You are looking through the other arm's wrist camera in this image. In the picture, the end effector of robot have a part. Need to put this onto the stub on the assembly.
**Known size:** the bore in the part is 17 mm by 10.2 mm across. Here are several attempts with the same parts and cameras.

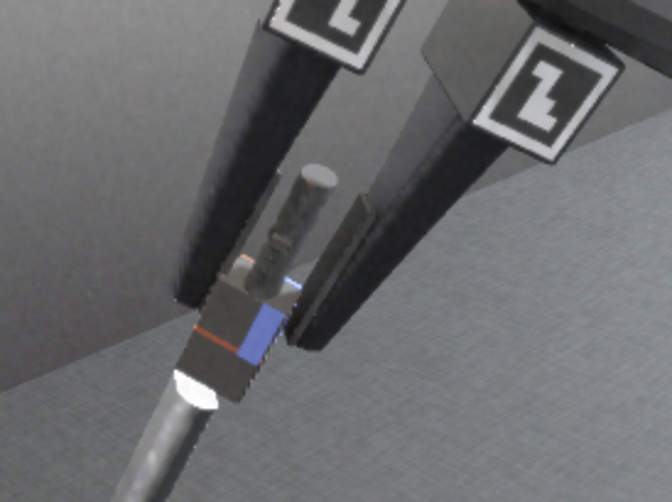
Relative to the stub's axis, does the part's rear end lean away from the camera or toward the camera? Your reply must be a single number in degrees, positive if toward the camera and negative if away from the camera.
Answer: 0
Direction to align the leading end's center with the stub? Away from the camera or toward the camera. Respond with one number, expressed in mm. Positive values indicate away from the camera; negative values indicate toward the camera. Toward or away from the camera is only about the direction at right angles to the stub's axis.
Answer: +11.7
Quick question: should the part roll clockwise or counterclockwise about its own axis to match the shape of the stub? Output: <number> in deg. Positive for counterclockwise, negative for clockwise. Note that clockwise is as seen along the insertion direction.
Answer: +24
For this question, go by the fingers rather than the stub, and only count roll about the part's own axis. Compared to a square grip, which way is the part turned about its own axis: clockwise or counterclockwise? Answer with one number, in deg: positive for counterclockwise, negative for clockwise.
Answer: -24
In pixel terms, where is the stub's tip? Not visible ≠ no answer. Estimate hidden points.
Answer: (195,388)
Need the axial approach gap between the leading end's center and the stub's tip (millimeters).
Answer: 10.6

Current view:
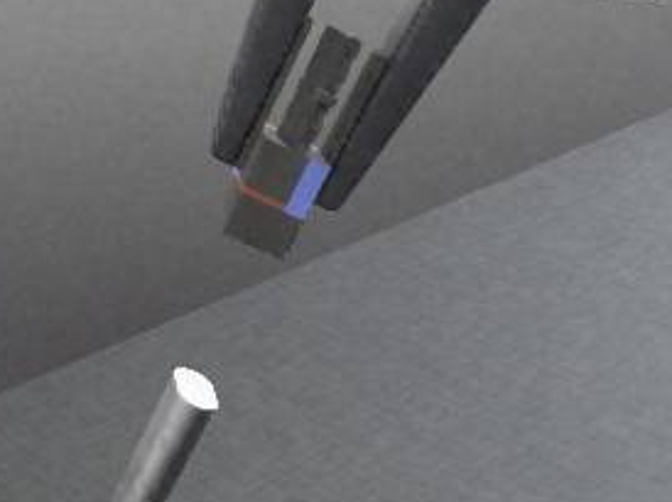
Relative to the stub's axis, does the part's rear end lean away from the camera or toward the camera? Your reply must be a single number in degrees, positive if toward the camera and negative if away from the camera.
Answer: -3
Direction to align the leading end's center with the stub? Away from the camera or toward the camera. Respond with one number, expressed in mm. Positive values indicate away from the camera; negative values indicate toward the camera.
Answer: -13.5
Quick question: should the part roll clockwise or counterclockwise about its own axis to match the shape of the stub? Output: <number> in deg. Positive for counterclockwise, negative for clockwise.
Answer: +7
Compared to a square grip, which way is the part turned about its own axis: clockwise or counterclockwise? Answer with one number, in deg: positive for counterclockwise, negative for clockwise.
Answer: 0
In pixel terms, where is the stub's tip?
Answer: (195,388)
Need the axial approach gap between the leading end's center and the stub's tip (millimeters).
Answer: 30.2

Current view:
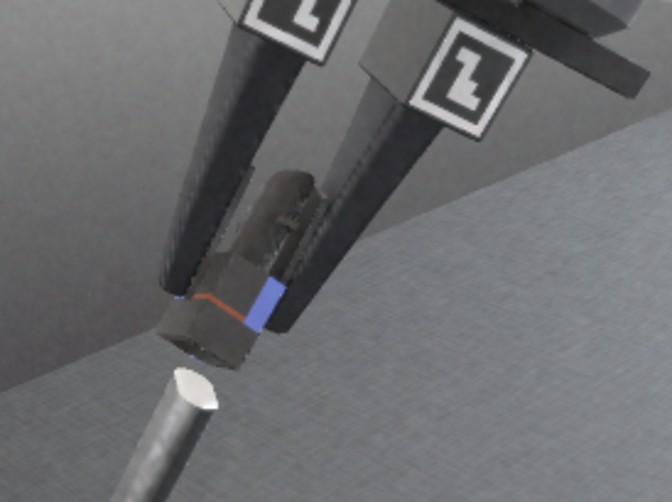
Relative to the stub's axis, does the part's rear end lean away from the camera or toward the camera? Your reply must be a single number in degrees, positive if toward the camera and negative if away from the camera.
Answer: -29
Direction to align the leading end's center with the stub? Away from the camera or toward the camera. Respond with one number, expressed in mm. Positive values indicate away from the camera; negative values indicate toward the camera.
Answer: -3.6
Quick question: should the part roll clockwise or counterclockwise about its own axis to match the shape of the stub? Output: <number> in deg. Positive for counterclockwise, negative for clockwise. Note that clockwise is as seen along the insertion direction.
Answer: 0
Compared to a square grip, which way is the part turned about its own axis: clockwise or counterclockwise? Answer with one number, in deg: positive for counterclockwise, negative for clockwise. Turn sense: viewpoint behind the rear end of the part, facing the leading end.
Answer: +3
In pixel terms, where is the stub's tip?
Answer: (195,388)
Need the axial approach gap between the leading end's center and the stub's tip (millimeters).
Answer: 5.7

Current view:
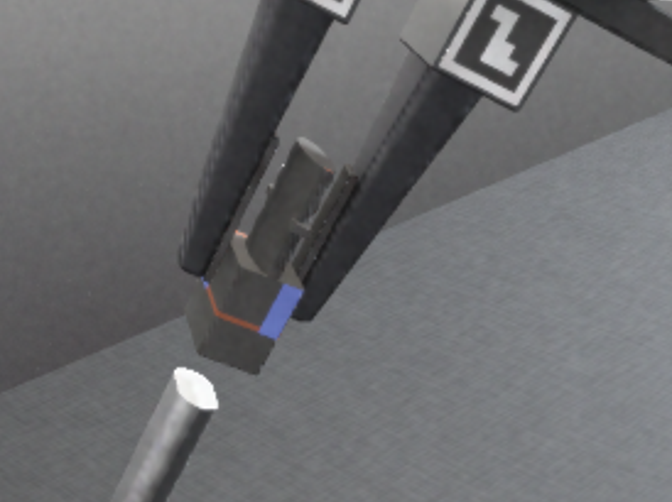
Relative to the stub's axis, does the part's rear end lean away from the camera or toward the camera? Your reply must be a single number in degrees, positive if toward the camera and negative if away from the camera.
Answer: 0
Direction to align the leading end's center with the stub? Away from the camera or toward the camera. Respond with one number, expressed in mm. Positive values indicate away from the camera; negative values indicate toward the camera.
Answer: -0.1
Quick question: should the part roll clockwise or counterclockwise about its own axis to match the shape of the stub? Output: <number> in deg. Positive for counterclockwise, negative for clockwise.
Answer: 0
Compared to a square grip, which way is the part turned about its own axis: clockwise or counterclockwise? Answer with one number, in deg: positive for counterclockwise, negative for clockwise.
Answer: +8
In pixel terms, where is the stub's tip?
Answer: (195,388)
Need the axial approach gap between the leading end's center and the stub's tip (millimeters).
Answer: 11.5

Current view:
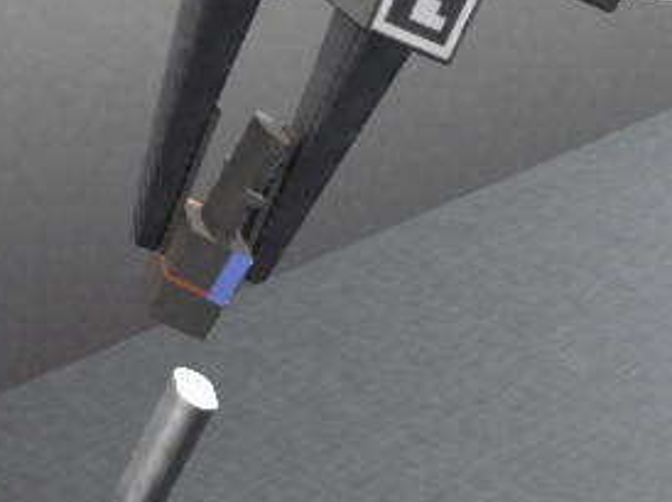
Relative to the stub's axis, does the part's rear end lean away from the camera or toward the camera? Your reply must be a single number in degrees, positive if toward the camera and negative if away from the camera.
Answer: -1
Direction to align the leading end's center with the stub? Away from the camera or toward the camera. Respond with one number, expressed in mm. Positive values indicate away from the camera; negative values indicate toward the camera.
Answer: -5.9
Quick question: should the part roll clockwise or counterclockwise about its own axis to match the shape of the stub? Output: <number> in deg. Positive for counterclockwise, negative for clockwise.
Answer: 0
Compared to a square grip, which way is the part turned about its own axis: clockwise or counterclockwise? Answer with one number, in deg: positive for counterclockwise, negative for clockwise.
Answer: 0
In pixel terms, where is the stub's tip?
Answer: (195,388)
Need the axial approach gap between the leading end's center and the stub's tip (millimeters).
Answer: 11.0

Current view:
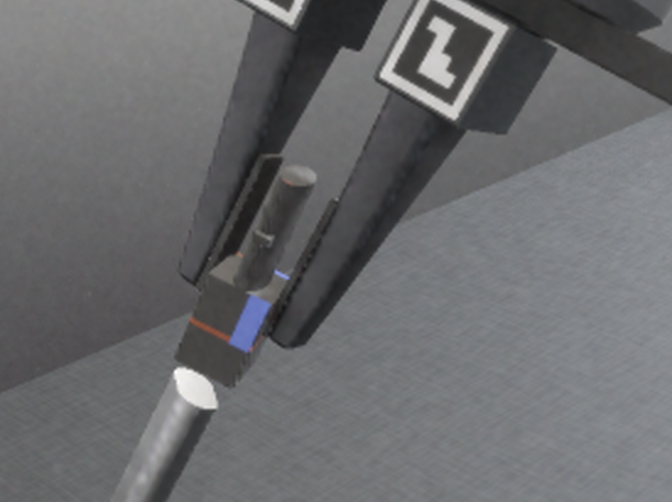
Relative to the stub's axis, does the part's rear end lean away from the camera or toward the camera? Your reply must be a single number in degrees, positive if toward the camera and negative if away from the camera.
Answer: +1
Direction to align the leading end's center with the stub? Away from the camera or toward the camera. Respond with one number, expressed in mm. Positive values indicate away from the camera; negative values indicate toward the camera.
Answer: -4.6
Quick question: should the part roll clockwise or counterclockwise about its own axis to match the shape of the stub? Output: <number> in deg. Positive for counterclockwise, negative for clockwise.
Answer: +26
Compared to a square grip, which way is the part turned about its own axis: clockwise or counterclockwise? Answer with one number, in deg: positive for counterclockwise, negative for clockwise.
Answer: +15
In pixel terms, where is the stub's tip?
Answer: (195,388)
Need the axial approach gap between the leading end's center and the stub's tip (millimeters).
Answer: 6.0

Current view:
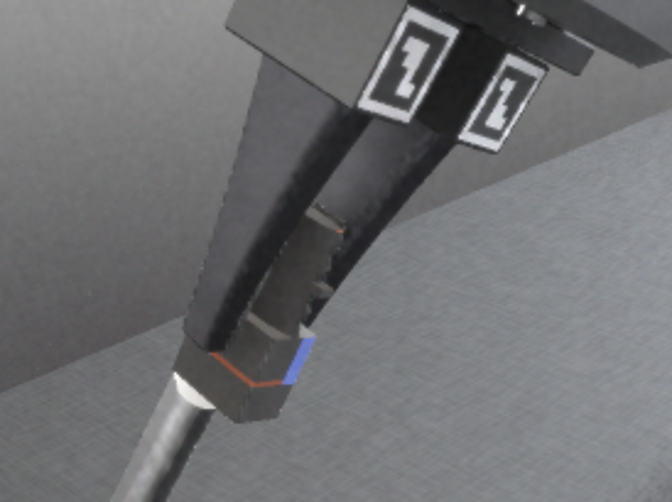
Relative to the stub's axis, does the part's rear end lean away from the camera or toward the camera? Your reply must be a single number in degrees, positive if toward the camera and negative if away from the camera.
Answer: +1
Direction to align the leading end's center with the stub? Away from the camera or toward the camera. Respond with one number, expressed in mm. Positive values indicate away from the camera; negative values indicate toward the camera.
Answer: +1.9
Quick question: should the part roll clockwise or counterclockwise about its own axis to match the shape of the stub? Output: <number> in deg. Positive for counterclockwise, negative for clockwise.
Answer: -35
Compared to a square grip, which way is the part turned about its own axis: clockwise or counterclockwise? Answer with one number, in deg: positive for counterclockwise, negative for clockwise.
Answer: 0
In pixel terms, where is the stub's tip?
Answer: (195,388)
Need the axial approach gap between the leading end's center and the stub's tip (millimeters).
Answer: 2.6

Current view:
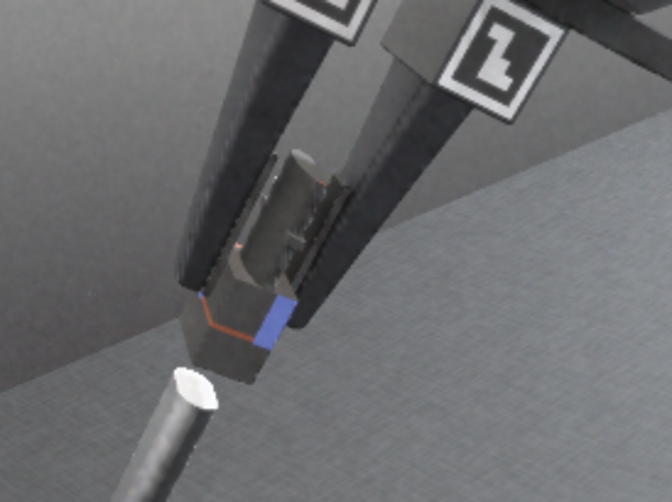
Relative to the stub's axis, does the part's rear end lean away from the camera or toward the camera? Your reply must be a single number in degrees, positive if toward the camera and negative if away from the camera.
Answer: 0
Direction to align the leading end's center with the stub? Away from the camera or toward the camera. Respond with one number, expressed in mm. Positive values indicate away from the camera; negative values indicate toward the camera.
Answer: 0.0
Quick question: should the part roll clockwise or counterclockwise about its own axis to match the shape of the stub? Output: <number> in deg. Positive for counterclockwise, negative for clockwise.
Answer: 0
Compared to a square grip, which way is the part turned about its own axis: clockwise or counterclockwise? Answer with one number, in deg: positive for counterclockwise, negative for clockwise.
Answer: 0
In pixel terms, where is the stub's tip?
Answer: (195,388)
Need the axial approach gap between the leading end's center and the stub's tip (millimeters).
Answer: 9.1
